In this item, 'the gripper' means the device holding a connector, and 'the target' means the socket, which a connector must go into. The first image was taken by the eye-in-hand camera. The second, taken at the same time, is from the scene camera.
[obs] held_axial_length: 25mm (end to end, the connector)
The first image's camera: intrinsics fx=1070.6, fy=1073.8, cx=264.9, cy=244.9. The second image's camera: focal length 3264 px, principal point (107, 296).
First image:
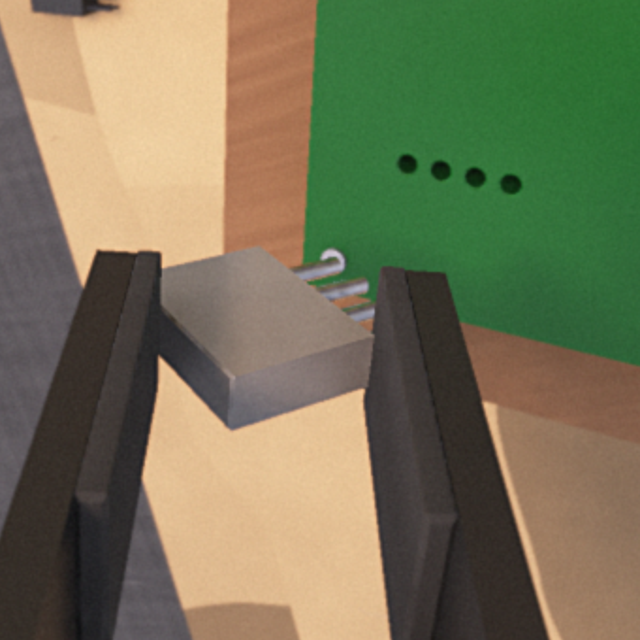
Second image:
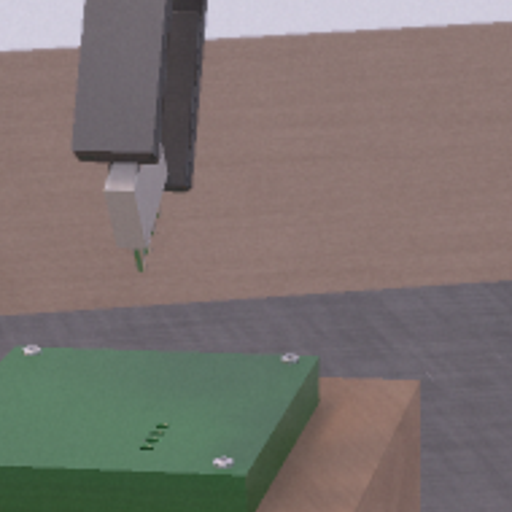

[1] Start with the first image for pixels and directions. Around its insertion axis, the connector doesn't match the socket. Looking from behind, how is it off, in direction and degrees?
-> Clockwise by 2°

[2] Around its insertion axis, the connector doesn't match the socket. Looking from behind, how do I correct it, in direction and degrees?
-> Counter-clockwise by 2°

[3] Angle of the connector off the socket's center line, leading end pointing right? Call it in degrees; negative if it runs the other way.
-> 32

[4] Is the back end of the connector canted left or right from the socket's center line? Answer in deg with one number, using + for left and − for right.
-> 32

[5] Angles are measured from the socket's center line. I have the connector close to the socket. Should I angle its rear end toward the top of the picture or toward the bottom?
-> Bottom

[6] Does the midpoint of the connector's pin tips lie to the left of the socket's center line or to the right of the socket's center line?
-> Right

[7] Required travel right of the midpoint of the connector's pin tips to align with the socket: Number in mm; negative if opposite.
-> -2
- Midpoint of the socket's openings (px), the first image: (457, 175)
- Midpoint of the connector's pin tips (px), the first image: (376, 294)
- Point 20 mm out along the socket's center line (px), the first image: (413, 226)
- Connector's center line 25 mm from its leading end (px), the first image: (177, 348)
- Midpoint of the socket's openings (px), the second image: (154, 436)
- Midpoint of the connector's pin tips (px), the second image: (149, 241)
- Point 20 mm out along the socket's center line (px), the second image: (151, 342)
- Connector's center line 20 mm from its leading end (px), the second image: (134, 171)
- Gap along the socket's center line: 40 mm
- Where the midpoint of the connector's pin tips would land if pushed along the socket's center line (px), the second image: (155, 433)
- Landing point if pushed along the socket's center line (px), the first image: (473, 175)

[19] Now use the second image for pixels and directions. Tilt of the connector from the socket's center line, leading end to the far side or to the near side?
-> Far side

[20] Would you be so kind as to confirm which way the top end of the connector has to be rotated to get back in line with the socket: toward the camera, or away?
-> Away
